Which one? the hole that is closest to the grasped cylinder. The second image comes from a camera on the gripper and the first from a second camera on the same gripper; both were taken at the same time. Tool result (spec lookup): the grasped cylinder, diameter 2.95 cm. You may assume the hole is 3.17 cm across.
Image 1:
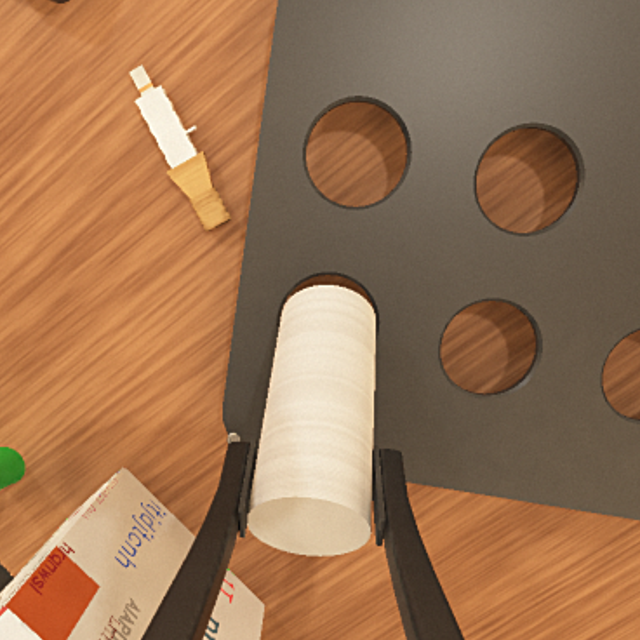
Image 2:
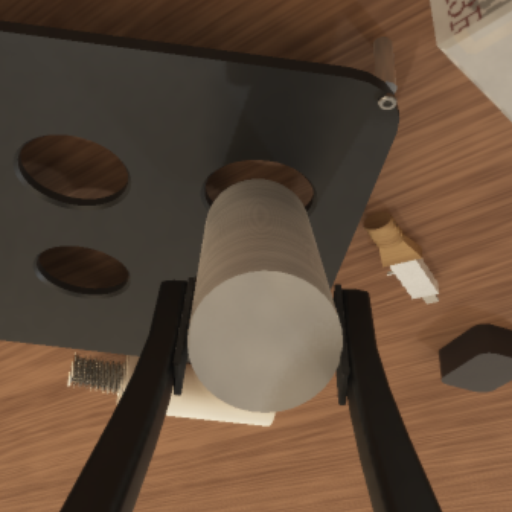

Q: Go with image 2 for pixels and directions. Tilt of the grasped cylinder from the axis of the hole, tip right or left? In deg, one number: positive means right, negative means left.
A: -2

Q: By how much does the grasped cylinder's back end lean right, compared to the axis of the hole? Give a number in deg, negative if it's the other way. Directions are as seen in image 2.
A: 2

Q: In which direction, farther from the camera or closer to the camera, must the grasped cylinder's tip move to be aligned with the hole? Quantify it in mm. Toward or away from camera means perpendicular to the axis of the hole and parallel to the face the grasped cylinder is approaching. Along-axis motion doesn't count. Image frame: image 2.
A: Closer, 2.1 mm

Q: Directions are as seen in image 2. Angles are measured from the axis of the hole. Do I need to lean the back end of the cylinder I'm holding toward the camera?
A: No.

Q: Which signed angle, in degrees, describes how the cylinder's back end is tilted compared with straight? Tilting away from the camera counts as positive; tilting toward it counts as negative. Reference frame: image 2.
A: -37°
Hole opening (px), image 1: (328,323)
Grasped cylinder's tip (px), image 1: (328,321)
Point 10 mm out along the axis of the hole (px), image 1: (328,328)
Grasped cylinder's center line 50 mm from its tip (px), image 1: (315,455)
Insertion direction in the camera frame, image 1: [0.05, -0.21, 0.98]
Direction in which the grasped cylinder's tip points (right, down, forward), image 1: [0.11, -0.75, 0.66]
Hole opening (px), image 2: (258,198)
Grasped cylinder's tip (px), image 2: (257,229)
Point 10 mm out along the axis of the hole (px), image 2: (256,226)
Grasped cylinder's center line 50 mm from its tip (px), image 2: (262,300)
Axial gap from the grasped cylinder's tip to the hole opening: 9.5 mm
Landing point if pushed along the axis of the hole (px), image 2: (259,202)
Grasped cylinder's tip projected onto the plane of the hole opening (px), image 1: (327,317)

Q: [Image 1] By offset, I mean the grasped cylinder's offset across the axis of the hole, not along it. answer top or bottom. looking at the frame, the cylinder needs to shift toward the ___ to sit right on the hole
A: bottom

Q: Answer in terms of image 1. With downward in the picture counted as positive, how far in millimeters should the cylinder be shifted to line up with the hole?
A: +2.1 mm
